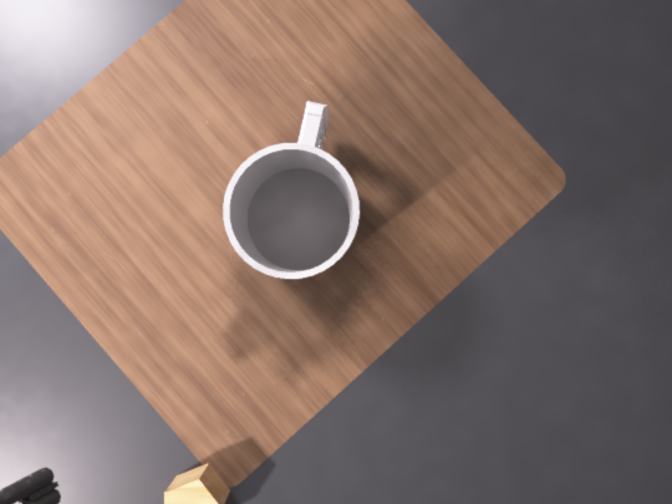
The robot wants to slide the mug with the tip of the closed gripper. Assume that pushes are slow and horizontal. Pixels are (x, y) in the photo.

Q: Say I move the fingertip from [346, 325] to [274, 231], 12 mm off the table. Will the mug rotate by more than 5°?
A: Yes.
